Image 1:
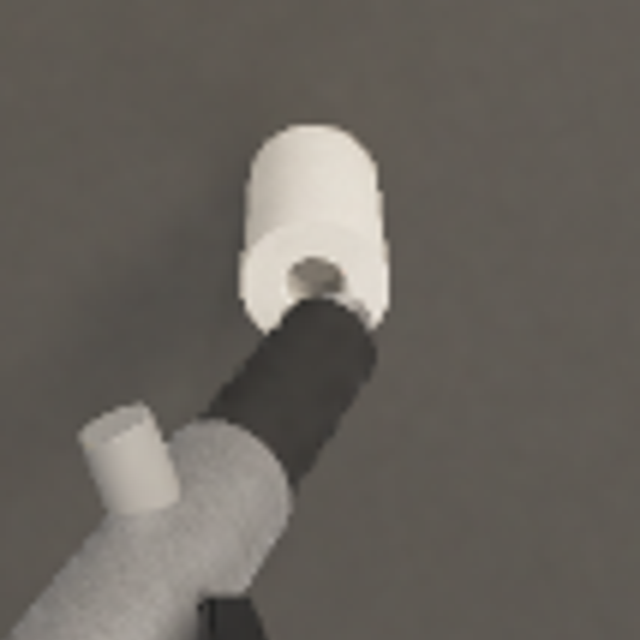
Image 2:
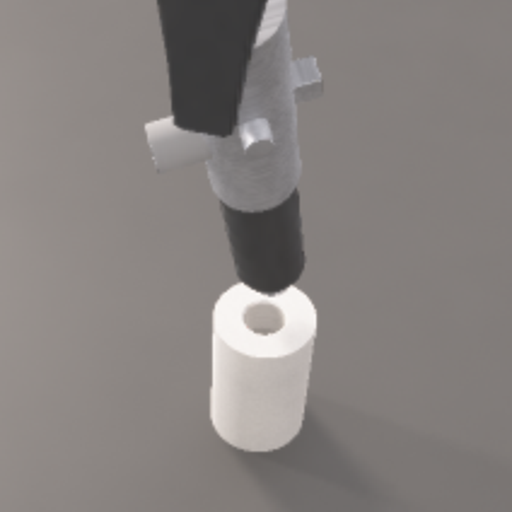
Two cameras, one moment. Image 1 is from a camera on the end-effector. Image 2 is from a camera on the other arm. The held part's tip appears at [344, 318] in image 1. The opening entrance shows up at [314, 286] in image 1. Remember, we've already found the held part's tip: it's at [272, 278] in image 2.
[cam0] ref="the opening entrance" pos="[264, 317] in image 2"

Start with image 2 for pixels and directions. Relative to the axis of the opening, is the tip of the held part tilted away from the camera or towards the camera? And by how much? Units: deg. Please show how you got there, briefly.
Tip at [272, 278]
50 mm back along its center line: [249, 136]
If it were straight, that would be at [292, 53]
The difference has a component of 69.1 px towards the camera
At about 4.29 px/mm, that's 69.1 / 4.29 = 16.1 mm
Its rear end leans asin(16.1 / 50) = 19° that way, so its tip points away from the camera
Final answer: 19 degrees away

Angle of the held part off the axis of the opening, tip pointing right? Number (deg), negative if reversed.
6

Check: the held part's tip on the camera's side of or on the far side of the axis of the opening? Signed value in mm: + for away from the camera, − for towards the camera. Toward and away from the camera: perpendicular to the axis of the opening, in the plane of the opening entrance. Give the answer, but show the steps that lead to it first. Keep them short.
Image 2: tip at [272, 278], opening at [264, 317]
Image 1: tip at [344, 318], opening at [314, 286]
Let g be the gap along the axis, d the offset away from image 2's camera, and s the offset to the right in image 2
s ≈ 0.8 mm
In image 2 it looks 7.3 mm out along the axis: 0.65 g + 0.76 d = 7.3
In image 1 it looks 3.8 mm across the axis (right is positive): 1.0 d + 0.07 s = 3.8
Solving: g = 6.9 mm, d = 3.7 mm
Final answer: 3.7
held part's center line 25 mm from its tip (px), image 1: [277, 412]
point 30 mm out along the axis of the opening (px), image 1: [317, 423]
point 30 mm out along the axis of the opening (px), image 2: [274, 201]
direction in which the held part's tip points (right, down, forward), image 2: [0.14, 0.31, 0.94]
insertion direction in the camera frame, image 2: [0.01, 0.59, 0.81]
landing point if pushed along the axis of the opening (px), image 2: [270, 303]
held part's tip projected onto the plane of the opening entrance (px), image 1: [343, 291]
